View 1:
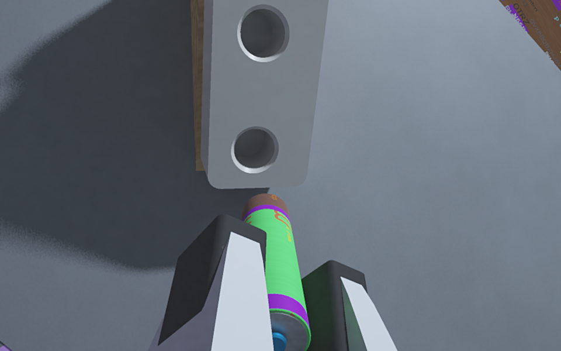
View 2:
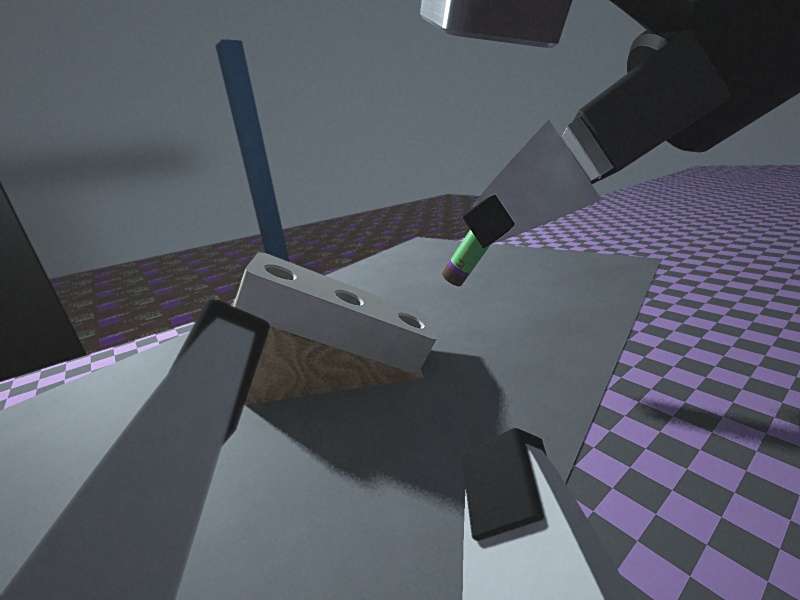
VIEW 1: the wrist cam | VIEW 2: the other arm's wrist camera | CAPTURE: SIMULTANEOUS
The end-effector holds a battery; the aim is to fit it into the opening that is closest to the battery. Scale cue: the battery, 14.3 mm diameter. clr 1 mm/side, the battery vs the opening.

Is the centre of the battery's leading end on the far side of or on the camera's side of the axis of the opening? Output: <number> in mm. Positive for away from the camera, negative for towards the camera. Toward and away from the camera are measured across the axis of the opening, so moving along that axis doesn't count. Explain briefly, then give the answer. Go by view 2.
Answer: View 2: tip at (451, 279), opening at (411, 320)
View 1: tip at (265, 214), opening at (255, 150)
Let g be the gap along the axis, d the offset away from view 2's camera, and s the offset to the right in view 2
s ≈ 10.6 mm
In view 2 it looks 33.2 mm out along the axis: 0.95 g + 0.32 d - 0.01 s = 33.2
In view 1 it looks 17.2 mm out along the axis: 0.37 g + 0.82 d + 0.44 s = 17.2
Solving: g = 35.3 mm, d = -0.6 mm
=> -0.6

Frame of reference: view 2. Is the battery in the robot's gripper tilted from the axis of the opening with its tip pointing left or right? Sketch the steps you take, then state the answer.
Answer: Tip at (451, 279)
20 mm back along its center line: (470, 252)
If it were straight, that would be at (467, 249)
The difference has a component of 3.7 px right
At about 1.72 px/mm, that's 3.7 / 1.72 = 2.2 mm
Its rear end leans asin(2.2 / 20) = 6° that way, so its tip points left
=> Left

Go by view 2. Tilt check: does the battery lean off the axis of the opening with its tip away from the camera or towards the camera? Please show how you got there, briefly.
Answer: If it were straight, the battery would be seen about 80° from end-on
It's seen about 68° from end-on
Its rear end leans 80 - 68 = 12° towards the camera, so its tip points away from the camera
=> Away

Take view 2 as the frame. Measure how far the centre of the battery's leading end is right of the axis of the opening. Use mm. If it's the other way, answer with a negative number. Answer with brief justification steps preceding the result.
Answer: Tip at (451, 279), opening at (411, 320)
Gap along the axis ≈ 35.4 mm
Pushed straight in, it lands at (425, 328)
Its miss has a component of 16.7 px right
Scale that way ≈ 1.57 px/mm
Offset = 16.7 / 1.57 = 10.6 mm
=> 10.6
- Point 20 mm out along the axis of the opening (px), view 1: (269, 167)
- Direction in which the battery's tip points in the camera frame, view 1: [-0.07, -0.37, 0.93]
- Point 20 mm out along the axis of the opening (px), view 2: (424, 293)
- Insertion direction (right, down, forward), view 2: [-0.42, 0.85, 0.32]
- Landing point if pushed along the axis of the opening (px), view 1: (241, 173)

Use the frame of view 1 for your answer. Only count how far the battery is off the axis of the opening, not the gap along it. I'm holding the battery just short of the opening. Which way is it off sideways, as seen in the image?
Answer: Left.

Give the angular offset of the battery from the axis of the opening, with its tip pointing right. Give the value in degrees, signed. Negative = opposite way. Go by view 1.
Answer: 13

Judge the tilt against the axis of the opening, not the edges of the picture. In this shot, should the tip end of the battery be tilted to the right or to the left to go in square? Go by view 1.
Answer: It should be tilted to the left.
